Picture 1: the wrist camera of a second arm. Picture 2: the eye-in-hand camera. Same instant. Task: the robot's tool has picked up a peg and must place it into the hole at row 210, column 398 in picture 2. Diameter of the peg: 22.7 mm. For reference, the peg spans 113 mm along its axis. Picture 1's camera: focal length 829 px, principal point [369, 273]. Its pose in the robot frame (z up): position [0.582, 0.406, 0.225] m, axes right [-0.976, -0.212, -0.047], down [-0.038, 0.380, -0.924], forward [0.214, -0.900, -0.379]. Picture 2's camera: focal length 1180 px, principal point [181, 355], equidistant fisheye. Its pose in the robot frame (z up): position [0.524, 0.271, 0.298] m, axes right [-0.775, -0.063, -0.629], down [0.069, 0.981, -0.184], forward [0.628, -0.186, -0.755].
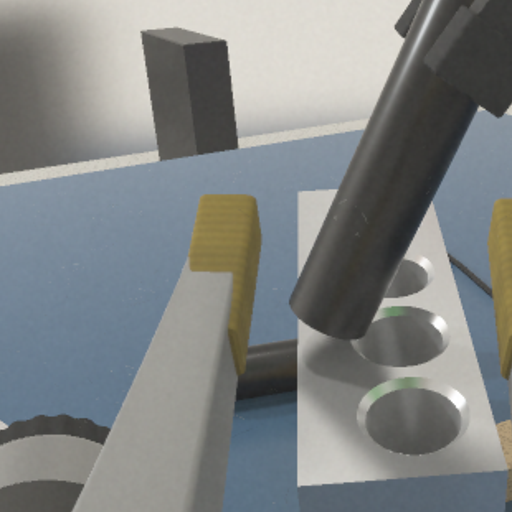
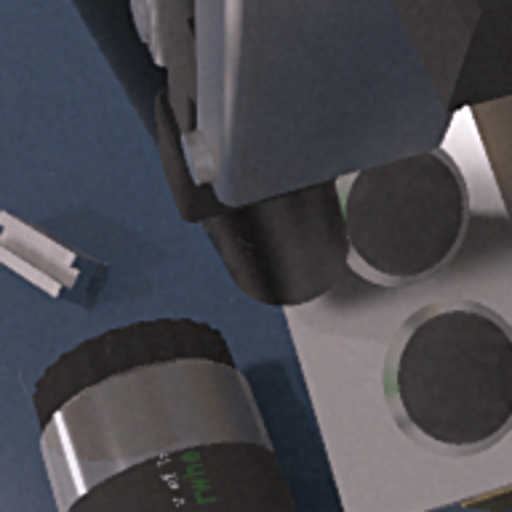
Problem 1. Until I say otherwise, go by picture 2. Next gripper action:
Tilt the peg's tail end 19 degrees down in the image and 19 degrees away from the camera, pivoting on its tip. Shift the peg 10 mm up in the image and 16 mm toward the camera. Then slide it straight in.
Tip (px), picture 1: [328, 314]
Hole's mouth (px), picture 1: [400, 334]
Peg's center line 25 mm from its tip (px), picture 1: [365, 236]
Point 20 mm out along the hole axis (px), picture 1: [399, 274]
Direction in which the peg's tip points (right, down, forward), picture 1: [-0.40, 0.83, 0.38]
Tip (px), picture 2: [286, 246]
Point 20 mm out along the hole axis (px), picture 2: [345, 196]
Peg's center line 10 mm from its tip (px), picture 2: [278, 227]
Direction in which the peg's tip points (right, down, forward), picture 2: [0.22, 0.25, 0.94]
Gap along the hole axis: 9 mm
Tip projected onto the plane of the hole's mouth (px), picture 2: [310, 250]
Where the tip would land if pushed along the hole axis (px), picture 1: [330, 339]
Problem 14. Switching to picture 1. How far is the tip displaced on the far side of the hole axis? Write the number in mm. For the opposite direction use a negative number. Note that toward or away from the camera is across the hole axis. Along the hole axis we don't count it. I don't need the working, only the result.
-1
